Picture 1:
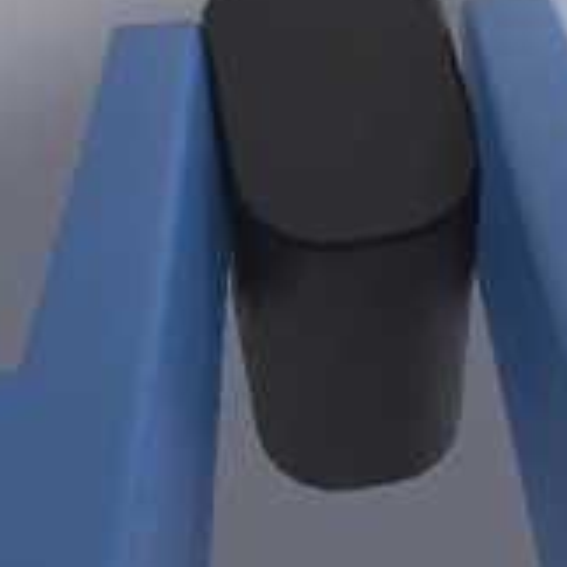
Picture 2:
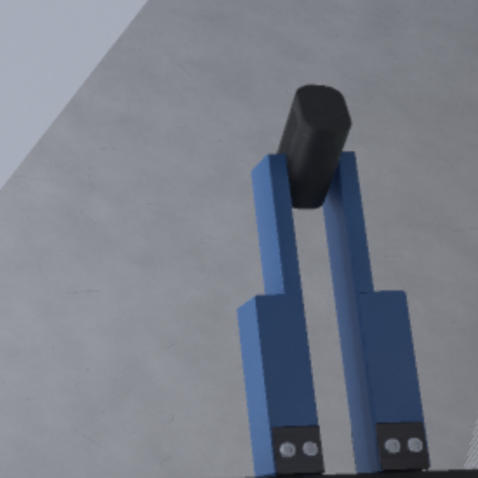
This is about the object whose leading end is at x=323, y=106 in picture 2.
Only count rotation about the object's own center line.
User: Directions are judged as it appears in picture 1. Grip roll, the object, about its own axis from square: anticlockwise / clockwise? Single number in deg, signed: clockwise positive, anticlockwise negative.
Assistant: -7
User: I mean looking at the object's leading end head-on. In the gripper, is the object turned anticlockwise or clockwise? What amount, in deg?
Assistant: Clockwise, 7°
